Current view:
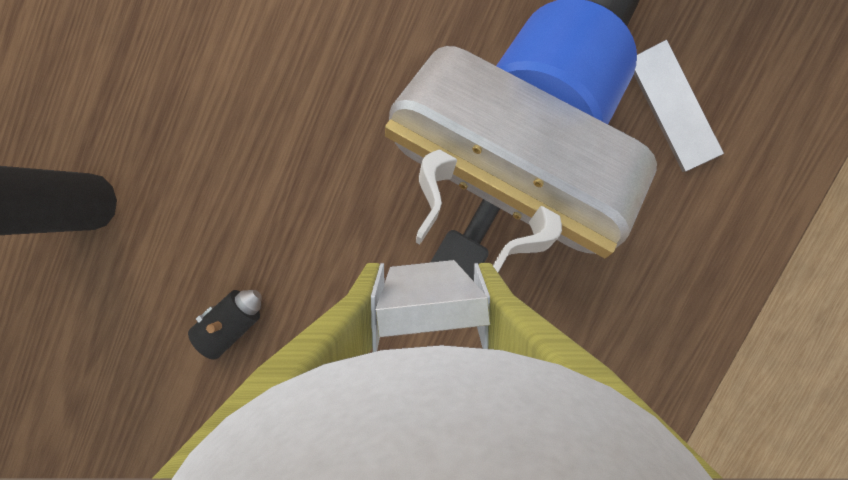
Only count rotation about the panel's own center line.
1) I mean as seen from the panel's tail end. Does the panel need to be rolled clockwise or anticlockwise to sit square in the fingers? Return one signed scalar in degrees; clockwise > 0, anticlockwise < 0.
5.9
